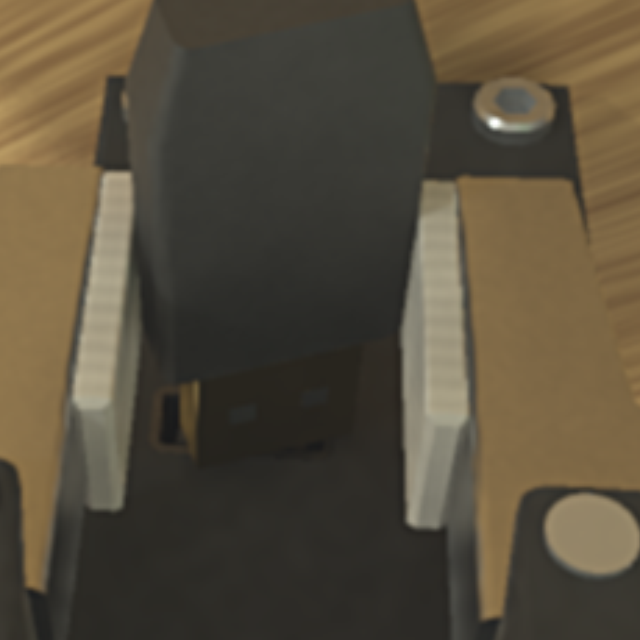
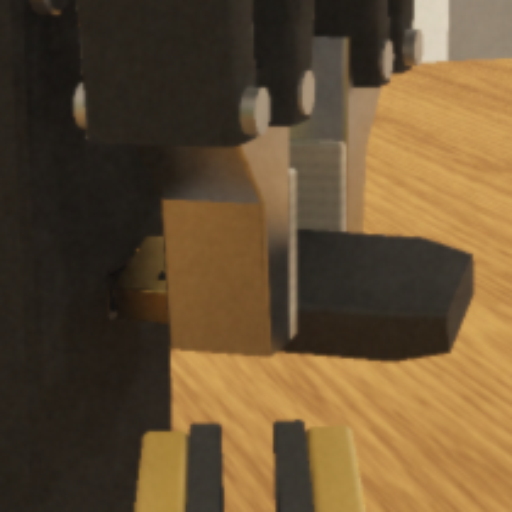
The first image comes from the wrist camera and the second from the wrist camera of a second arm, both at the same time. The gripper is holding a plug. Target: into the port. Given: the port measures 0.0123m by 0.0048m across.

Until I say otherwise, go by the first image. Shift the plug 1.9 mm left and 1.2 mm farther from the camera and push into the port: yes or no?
No. Turn the plug 20° clockwise, as seen from its back end. Then make that move, and slide it straight in.
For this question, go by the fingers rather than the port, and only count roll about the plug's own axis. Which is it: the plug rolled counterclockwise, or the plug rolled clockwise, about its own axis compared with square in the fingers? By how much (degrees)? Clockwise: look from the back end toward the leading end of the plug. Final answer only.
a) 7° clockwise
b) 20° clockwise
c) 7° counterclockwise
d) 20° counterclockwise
d
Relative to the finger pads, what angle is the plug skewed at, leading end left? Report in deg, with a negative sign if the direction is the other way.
0
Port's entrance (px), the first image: [242, 422]
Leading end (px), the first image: [266, 428]
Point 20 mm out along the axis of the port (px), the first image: [245, 243]
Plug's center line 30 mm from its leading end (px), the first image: [277, 127]
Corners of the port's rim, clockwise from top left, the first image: [162, 393], [324, 400], [324, 453], [158, 444]
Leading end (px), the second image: [131, 276]
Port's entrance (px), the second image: [129, 282]
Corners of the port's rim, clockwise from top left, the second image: [108, 273], [147, 253], [148, 291], [109, 313]
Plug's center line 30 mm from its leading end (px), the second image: [377, 296]
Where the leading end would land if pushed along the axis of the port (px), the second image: [122, 276]
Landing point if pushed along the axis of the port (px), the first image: [266, 436]
